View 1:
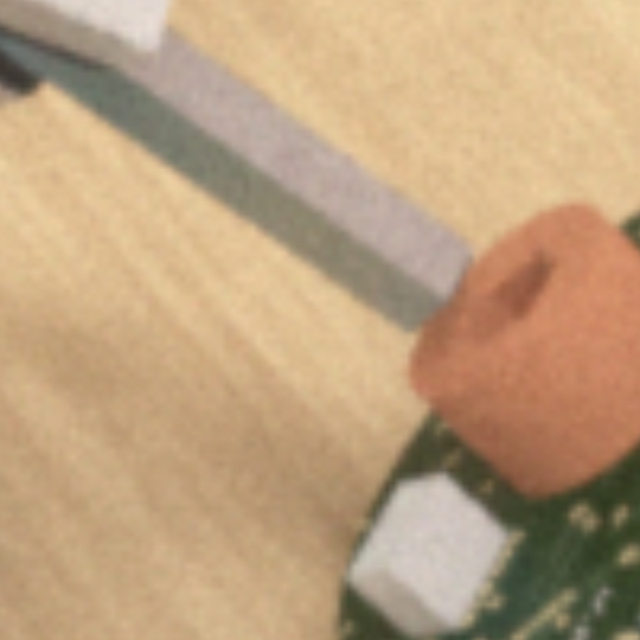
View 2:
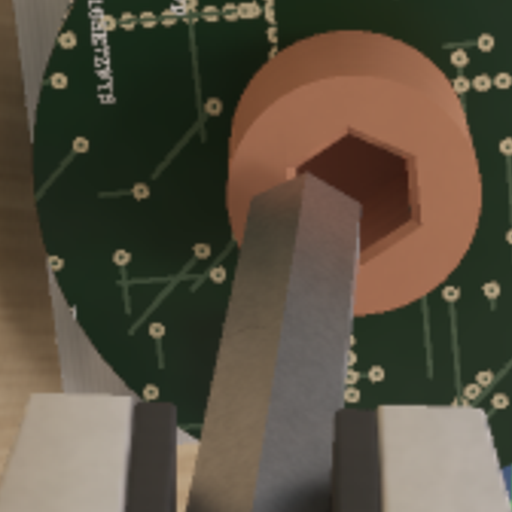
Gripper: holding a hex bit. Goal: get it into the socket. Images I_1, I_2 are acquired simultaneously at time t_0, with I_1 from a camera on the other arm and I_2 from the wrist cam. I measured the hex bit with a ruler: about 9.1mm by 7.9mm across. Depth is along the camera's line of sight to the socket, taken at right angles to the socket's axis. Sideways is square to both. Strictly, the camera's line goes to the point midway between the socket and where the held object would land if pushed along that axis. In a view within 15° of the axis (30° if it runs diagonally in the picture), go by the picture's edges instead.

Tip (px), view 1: [439, 288]
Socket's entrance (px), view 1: [502, 299]
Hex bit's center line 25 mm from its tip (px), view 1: [182, 105]
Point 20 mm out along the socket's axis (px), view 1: [323, 125]
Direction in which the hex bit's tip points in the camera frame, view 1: [0.83, 0.49, 0.29]
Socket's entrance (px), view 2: [353, 196]
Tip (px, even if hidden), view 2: [305, 225]
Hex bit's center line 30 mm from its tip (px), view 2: [270, 455]
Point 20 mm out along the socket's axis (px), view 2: [363, 303]
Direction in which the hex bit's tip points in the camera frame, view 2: [0.12, -0.34, 0.93]
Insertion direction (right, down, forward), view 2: [0.04, -0.24, 0.97]
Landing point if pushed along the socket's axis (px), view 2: [305, 209]
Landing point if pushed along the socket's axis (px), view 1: [468, 315]
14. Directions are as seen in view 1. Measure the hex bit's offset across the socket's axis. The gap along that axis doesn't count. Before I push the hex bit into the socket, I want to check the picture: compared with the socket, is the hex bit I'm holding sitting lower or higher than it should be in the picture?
lower
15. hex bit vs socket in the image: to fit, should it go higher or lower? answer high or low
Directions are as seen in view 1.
high
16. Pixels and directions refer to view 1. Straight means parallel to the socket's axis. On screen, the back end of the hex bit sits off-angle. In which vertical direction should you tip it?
Up
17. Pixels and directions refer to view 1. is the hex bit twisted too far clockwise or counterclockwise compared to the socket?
clockwise
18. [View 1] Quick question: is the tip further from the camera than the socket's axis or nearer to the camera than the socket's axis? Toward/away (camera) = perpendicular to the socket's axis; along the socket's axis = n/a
Further
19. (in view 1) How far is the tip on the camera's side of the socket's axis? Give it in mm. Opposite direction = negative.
-2.7
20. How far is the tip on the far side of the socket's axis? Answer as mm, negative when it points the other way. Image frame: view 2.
0.8
